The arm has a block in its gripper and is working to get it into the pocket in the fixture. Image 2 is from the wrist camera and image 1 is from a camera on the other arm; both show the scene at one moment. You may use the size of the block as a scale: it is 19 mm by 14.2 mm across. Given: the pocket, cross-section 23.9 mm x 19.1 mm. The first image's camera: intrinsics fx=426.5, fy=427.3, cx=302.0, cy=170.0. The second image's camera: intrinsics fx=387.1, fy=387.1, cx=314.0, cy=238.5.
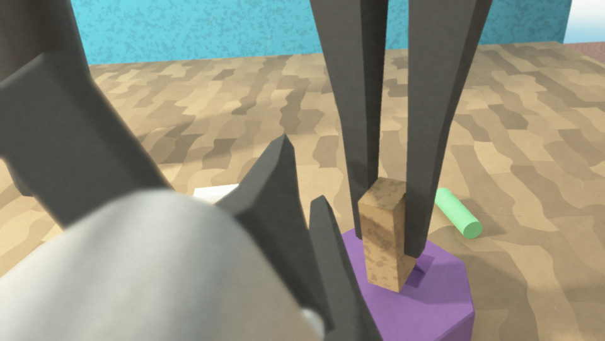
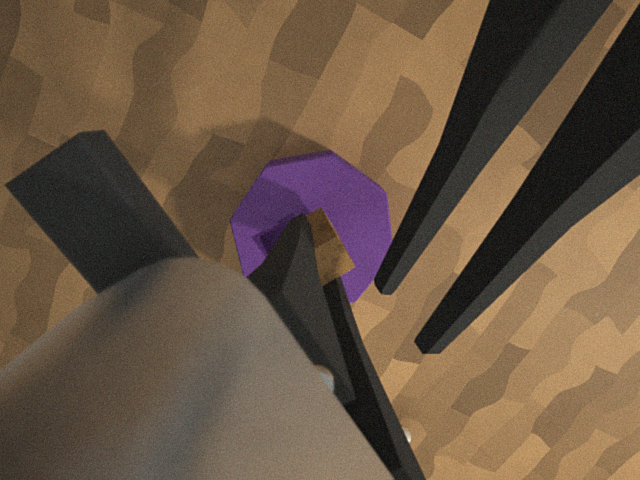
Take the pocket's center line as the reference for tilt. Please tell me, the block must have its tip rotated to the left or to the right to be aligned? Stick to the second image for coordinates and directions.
To the right.
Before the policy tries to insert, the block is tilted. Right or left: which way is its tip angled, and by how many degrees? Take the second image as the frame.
Left, 6 degrees
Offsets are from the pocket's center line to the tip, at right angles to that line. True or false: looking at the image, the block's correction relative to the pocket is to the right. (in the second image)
False
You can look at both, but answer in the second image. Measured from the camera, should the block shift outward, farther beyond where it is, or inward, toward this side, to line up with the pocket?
Outward
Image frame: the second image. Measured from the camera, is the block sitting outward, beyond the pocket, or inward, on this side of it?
Inward
